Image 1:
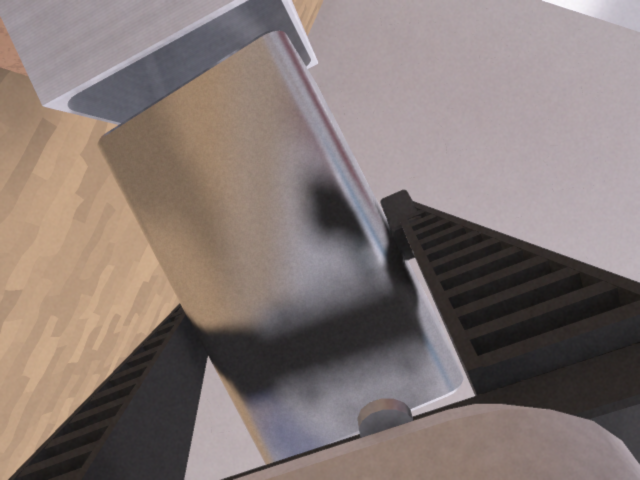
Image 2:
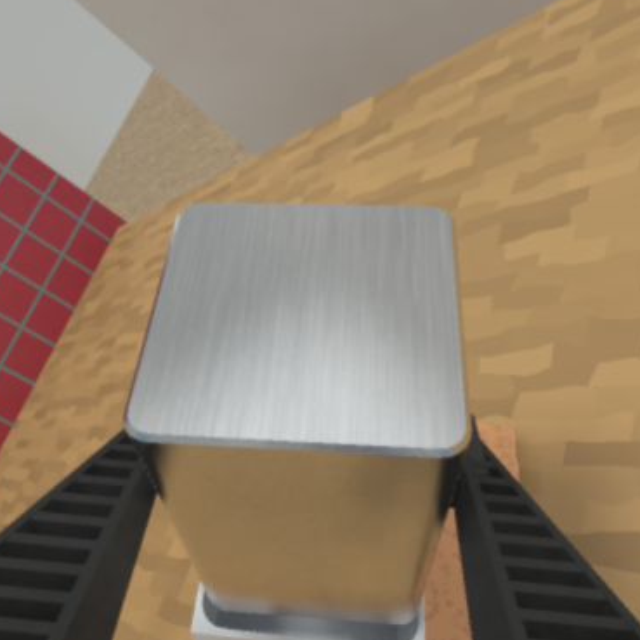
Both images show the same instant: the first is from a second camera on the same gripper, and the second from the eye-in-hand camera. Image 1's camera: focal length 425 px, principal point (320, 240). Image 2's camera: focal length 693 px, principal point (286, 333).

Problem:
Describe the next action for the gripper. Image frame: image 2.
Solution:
Tilt the grasped block's back end 4° right, pivoting on its tip. Then slide it straight in.
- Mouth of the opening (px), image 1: (209, 81)
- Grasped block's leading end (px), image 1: (222, 109)
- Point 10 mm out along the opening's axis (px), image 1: (226, 119)
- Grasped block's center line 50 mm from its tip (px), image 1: (316, 289)
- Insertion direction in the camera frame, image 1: [-0.40, -0.91, -0.06]
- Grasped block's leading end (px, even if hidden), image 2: (317, 517)
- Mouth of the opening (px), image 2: (316, 532)
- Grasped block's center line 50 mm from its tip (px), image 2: (310, 403)
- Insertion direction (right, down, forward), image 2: [-0.01, 0.63, 0.78]
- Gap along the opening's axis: 7.1 mm
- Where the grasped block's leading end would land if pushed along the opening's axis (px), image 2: (316, 529)
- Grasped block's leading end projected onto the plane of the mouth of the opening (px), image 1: (210, 82)
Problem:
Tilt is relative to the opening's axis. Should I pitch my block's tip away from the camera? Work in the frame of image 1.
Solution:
No.
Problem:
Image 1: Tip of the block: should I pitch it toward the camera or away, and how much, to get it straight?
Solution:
Toward, 3°
